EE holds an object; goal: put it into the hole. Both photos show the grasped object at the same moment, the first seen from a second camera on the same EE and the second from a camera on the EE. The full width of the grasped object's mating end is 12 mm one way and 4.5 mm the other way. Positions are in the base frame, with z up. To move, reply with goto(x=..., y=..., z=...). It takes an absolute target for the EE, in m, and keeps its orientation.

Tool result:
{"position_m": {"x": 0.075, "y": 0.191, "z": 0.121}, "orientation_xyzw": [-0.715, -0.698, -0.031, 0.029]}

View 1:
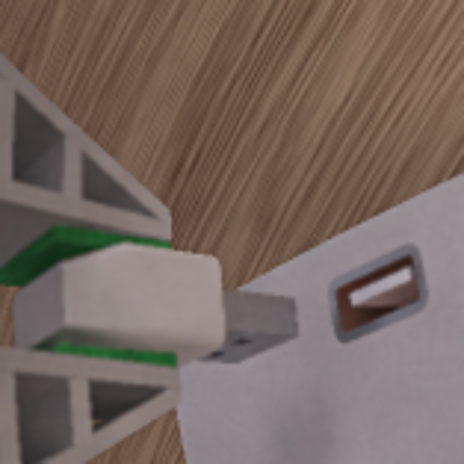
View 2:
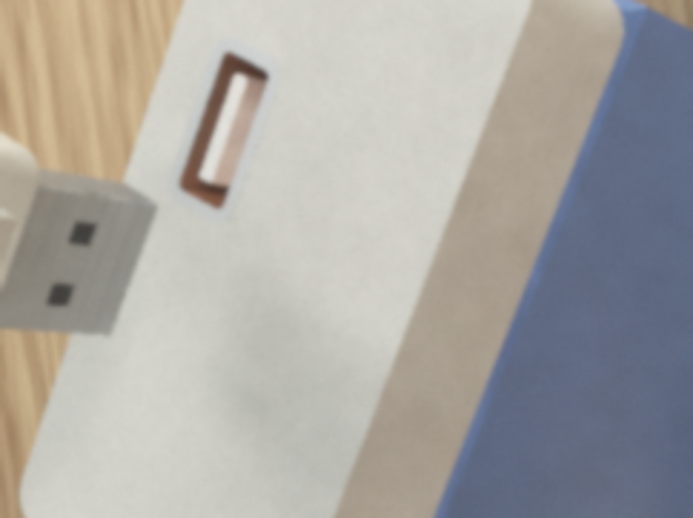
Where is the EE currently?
{"x": 0.075, "y": 0.191, "z": 0.121}

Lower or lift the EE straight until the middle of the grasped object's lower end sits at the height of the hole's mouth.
goto(x=0.075, y=0.191, z=0.115)
